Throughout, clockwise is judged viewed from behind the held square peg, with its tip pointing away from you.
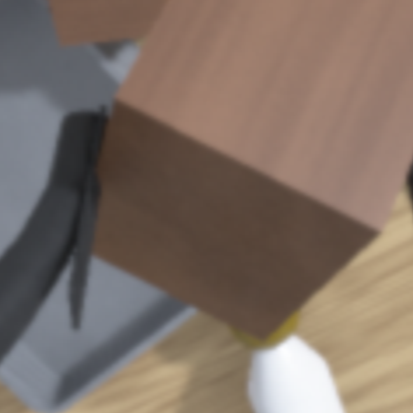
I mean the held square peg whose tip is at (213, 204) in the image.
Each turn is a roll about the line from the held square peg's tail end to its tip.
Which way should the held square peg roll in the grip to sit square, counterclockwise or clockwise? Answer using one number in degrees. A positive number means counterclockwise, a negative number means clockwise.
26
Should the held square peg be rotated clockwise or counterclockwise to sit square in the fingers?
counterclockwise
